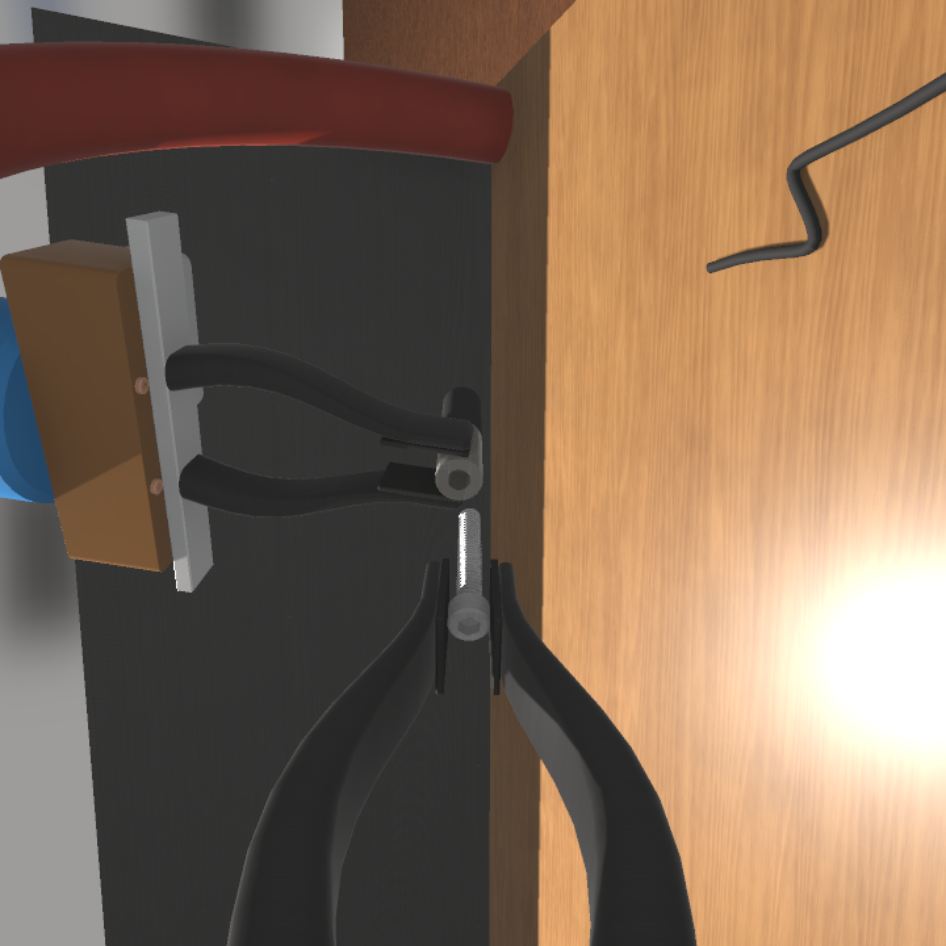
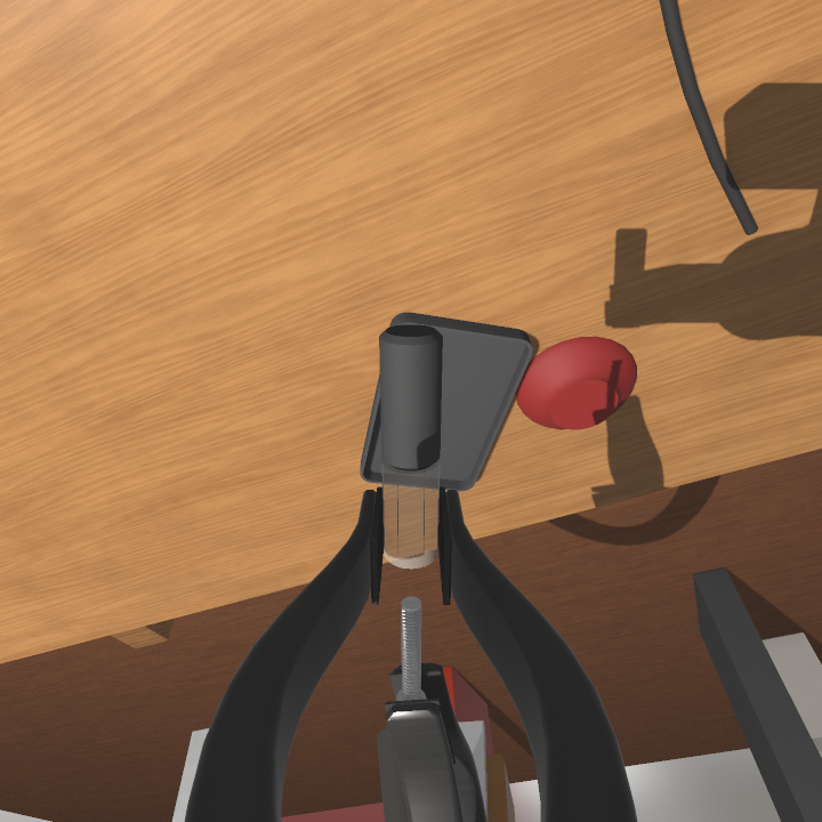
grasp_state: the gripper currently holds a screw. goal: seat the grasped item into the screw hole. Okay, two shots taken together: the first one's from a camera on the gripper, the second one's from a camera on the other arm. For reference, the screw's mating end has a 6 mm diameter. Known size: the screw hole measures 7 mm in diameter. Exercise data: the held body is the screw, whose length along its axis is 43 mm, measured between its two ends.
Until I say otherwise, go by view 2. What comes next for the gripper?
Move the screw 3.3 mm towards the camera. Then slide it straight in.
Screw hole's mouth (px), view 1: (459, 479)
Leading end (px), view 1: (469, 516)
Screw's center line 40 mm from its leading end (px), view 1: (469, 616)
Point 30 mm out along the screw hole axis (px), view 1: (456, 536)
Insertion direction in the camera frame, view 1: [0.00, -0.48, 0.87]
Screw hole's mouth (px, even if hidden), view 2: (410, 551)
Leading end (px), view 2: (411, 602)
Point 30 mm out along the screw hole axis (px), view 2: (410, 638)
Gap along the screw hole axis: 20.0 mm
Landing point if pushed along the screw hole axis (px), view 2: (411, 544)
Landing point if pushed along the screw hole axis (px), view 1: (470, 480)
